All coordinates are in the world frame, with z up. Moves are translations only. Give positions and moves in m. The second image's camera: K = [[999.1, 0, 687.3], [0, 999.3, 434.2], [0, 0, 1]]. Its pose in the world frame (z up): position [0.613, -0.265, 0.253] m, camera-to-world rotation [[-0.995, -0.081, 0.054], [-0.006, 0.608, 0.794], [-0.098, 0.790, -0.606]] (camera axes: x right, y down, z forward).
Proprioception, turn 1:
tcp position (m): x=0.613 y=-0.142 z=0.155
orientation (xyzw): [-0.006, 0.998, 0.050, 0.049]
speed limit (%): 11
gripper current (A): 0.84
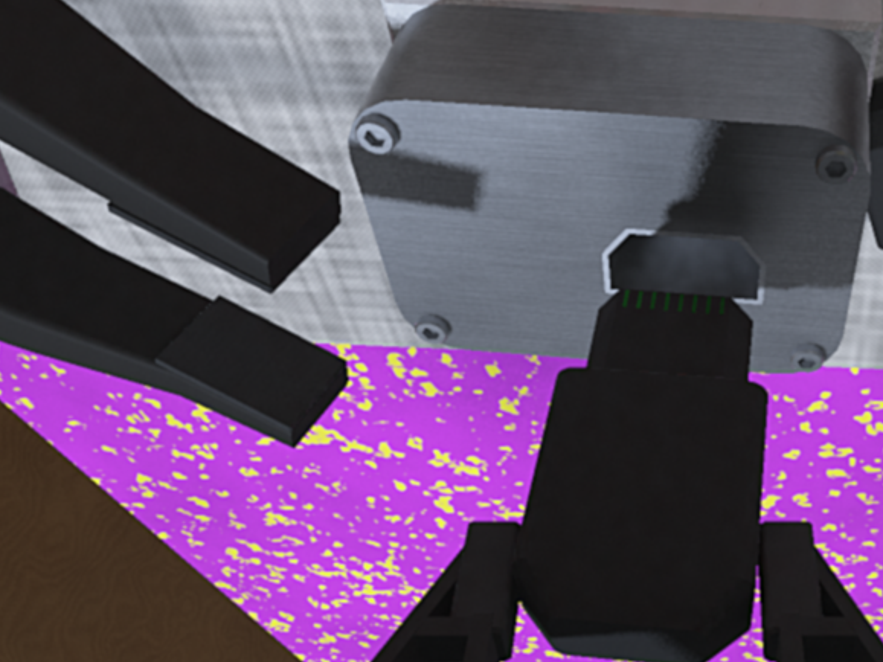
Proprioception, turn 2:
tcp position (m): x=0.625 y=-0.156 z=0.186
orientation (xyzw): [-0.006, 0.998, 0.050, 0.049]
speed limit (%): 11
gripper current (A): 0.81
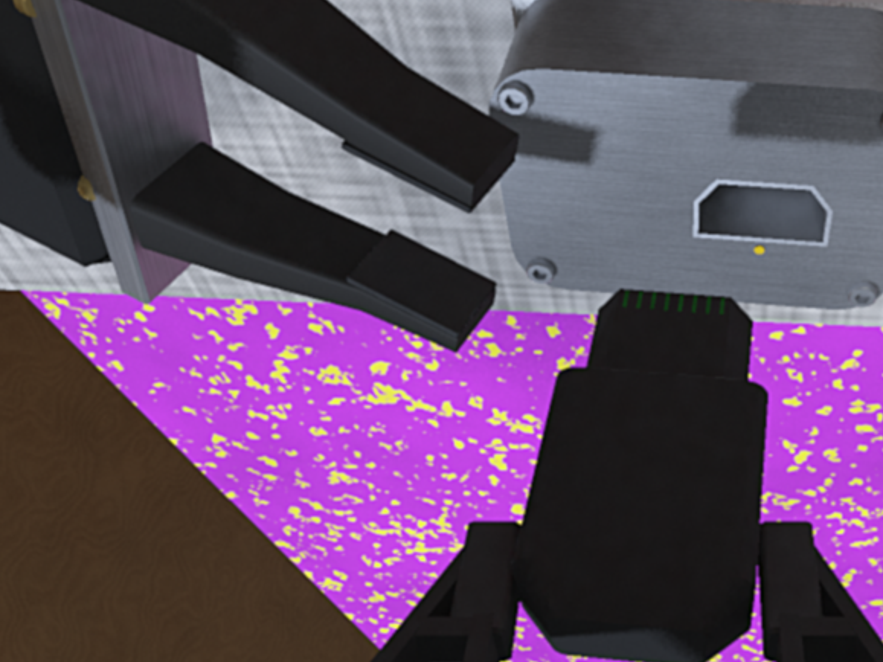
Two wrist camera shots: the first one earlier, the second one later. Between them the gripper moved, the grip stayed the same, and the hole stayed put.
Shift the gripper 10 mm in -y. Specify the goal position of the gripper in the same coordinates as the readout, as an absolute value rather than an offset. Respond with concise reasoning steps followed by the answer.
Now at x=0.625 y=-0.156 z=0.186
Move by x=0.000 y=-0.010 z=0.000
x: 0.625 + 0.000 = 0.625
y: -0.156 - 0.010 = -0.166
z: 0.186 + 0.000 = 0.186
Final answer: x=0.625 y=-0.166 z=0.186
